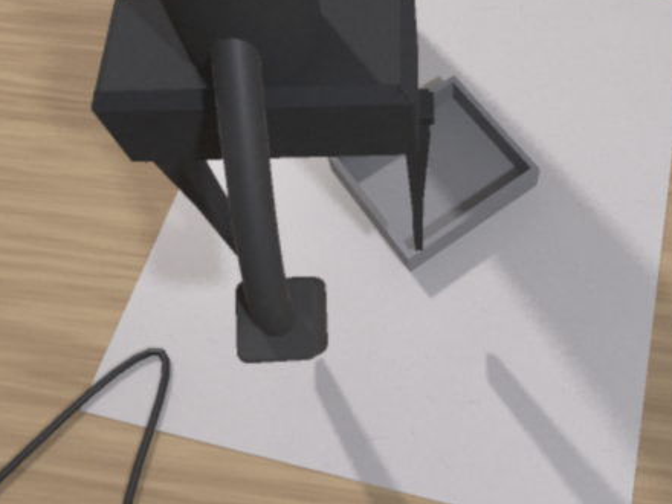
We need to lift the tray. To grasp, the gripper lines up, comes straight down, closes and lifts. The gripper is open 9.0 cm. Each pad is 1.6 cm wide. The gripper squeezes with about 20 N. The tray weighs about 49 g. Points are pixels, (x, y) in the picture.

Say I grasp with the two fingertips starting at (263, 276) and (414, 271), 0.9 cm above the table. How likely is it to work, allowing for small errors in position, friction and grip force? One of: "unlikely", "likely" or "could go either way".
unlikely
